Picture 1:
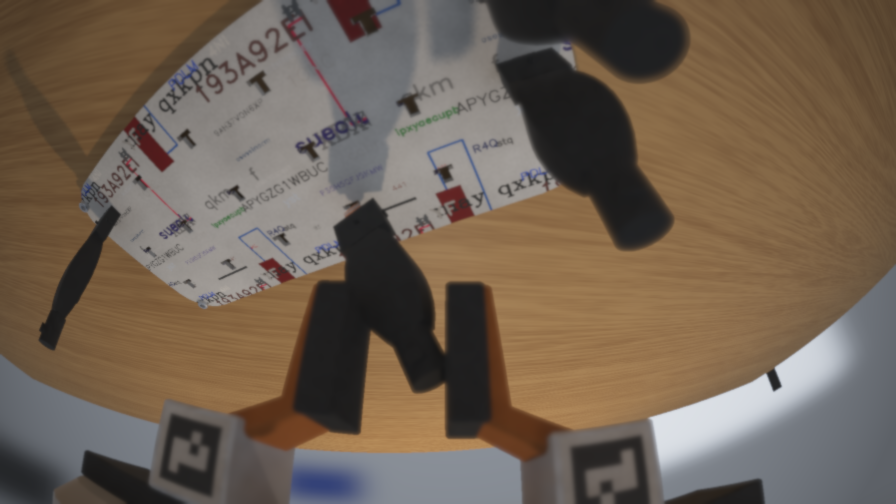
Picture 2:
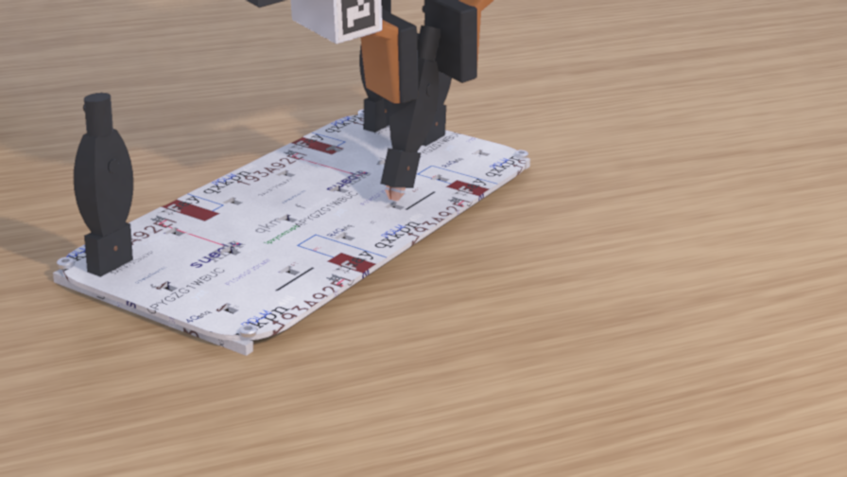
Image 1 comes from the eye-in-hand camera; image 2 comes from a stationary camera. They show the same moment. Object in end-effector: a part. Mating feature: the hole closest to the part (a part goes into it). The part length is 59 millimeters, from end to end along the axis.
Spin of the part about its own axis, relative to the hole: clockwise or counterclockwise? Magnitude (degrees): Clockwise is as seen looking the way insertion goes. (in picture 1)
Counterclockwise, 2 degrees
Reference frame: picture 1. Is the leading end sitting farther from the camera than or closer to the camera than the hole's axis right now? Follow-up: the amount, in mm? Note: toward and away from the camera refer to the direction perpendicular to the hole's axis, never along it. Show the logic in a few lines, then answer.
Picture 1: leading end at [354, 209], hole at [354, 209]
Picture 2: leading end at [393, 200], hole at [395, 206]
Let g be the gap along the axis, d the offset away from picture 1's camera, and s the offset to the right in picture 1
s ≈ -0.2 mm
In picture 1 it looks 0.0 mm out along the axis: 0.68 g + 0.73 d = 0.0
In picture 2 it looks 2.0 mm out along the axis: 0.91 g - 0.39 d + 0.14 s = 2.0
Solving: g = 1.6 mm, d = -1.5 mm
=> Closer, 1.5 mm
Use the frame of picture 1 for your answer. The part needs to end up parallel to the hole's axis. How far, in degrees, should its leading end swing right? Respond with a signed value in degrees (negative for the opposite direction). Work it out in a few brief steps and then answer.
Leading end at [354, 209]
50 mm back along its center line: [414, 343]
If it were straight, that would be at [338, 375]
The difference has a component of 69.7 px right
At about 5.03 px/mm, that's 69.7 / 5.03 = 13.9 mm
Its rear end leans asin(13.9 / 50) = 16° that way, so its leading end points left
=> 16
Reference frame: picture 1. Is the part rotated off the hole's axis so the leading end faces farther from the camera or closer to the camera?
Farther
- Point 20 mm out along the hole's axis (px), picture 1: [348, 261]
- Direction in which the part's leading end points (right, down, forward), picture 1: [-0.42, -0.59, 0.69]
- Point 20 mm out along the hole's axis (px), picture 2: [397, 151]
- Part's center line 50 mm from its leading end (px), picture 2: [425, 53]
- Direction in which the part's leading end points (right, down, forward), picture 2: [-0.21, 0.97, 0.13]
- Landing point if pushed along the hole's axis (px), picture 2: [393, 204]
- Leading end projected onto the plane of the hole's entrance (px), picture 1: [354, 205]
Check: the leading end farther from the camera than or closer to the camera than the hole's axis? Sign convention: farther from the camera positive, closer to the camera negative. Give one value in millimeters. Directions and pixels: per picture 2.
1.4
